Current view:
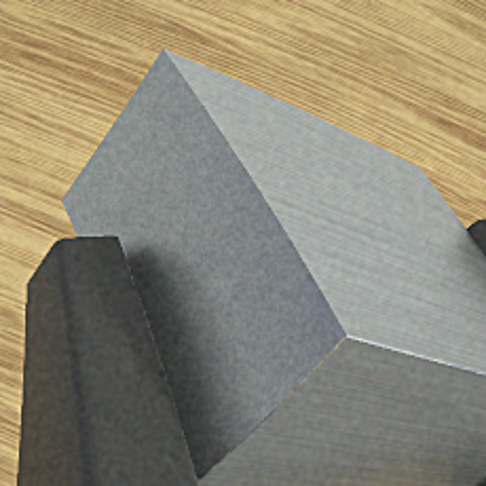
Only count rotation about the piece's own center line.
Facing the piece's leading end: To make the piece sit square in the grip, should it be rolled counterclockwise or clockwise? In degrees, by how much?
20 deg clockwise
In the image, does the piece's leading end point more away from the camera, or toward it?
away
